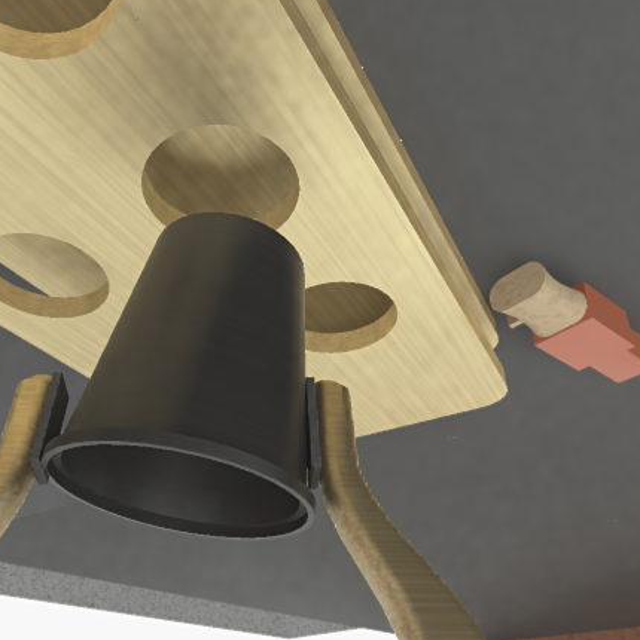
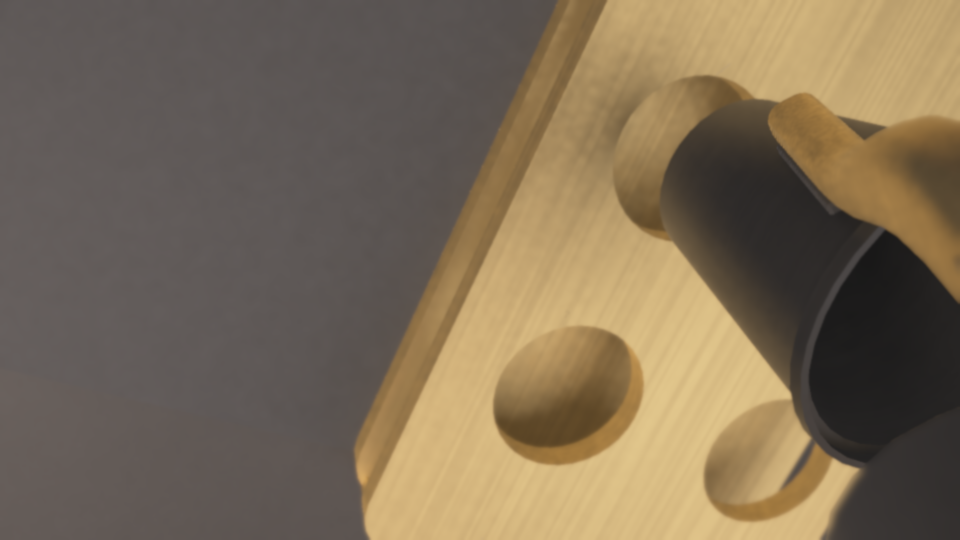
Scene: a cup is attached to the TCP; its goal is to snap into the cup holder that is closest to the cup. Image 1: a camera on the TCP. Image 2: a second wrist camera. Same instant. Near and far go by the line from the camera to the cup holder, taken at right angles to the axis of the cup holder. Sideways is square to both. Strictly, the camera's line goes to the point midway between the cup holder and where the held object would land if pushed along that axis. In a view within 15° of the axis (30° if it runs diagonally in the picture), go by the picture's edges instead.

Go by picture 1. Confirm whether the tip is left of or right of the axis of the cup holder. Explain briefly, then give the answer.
Tip at (229, 266), cup holder at (220, 191)
Gap along the axis ≈ 19.7 mm
Pushed straight in, it lands at (232, 187)
Its miss has a component of 11.4 px right
Scale that way ≈ 5.02 px/mm
Offset = 11.4 / 5.02 = 2.3 mm
Answer: right
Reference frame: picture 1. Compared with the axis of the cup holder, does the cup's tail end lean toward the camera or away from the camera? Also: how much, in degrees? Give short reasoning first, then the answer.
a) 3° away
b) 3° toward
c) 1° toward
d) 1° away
If it were straight, the cup would be seen about 50° from end-on
It's seen about 53° from end-on
Its tail end leans 53 - 50 = 3° away from the camera, so its tip points toward the camera
Answer: a
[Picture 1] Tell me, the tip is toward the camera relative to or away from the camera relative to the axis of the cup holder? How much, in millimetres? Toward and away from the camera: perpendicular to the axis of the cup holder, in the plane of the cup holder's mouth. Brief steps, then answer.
Picture 1: tip at (229, 266), cup holder at (220, 191)
Picture 2: tip at (736, 182), cup holder at (693, 161)
Let g be the gap along the axis, d the offset away from picture 1's camera, and s the offset to the right in picture 1
s ≈ 2.3 mm
In picture 1 it looks 12.9 mm out along the axis: 0.7 g + 0.71 d - 0.01 s = 12.9
In picture 2 it looks -0.3 mm across the axis (down is positive): -0.84 d - 0.55 s = -0.3
Solving: g = 19.6 mm, d = -1.1 mm
Answer: toward, 1.1 mm
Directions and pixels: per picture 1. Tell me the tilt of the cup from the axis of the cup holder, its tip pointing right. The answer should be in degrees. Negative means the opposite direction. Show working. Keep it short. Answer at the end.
Tip at (229, 266)
30 mm back along its center line: (198, 409)
If it were straight, that would be at (225, 408)
The difference has a component of 27.3 px left
At about 6.01 px/mm, that's 27.3 / 6.01 = 4.5 mm
Its tail end leans asin(4.5 / 30) = 9° that way, so its tip points right
Answer: 9
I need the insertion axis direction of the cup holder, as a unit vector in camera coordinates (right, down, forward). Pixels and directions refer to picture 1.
[0.01, -0.90, 0.44]
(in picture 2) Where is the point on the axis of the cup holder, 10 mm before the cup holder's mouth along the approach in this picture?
(719, 175)
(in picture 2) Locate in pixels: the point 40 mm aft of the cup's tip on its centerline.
(920, 300)
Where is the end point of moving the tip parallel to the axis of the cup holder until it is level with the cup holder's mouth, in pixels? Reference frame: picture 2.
(683, 154)
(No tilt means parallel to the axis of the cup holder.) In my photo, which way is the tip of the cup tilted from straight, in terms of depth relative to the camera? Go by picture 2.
Toward the camera
